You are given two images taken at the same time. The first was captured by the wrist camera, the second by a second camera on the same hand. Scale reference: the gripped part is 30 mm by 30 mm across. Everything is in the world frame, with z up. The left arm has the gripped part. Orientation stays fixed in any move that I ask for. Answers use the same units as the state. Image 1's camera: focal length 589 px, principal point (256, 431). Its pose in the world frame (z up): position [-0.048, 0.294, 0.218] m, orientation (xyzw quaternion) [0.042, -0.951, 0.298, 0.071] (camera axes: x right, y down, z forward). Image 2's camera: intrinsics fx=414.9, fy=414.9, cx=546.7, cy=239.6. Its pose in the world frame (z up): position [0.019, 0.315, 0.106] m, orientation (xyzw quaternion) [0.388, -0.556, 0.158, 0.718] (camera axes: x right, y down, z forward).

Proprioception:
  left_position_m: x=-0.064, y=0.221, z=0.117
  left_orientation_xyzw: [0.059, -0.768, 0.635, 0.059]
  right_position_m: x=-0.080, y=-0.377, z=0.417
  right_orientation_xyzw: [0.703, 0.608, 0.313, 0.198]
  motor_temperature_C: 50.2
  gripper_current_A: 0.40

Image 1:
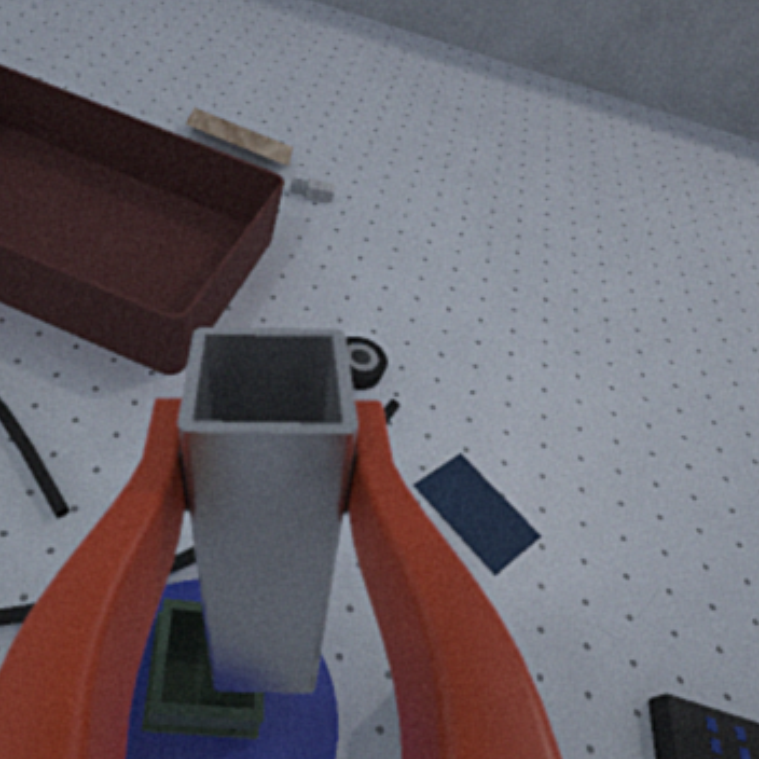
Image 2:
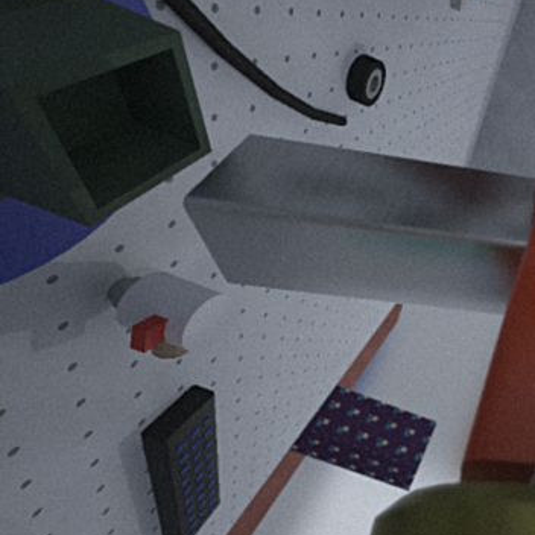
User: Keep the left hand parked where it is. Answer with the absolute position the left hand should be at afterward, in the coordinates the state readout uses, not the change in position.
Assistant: x=-0.064, y=0.221, z=0.117
